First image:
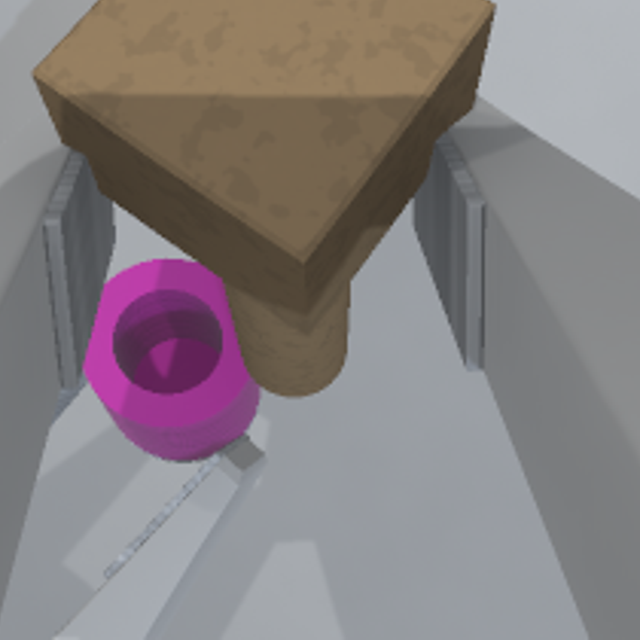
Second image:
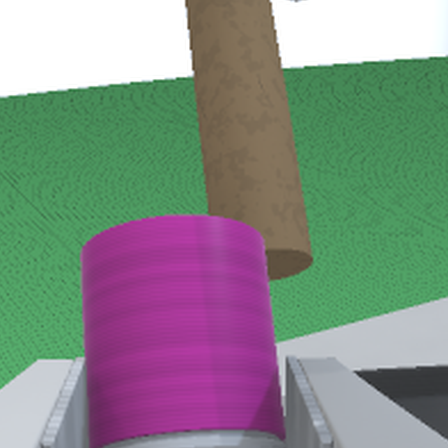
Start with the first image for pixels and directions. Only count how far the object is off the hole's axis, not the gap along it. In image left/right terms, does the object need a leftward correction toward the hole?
Yes
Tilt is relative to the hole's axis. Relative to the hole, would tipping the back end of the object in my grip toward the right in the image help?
Yes
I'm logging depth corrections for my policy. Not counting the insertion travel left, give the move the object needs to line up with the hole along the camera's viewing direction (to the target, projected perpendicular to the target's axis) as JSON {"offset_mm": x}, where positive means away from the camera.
{"offset_mm": 4.3}
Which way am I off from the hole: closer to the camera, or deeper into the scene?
Closer to the camera.
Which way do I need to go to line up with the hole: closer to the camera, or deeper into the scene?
Deeper into the scene.
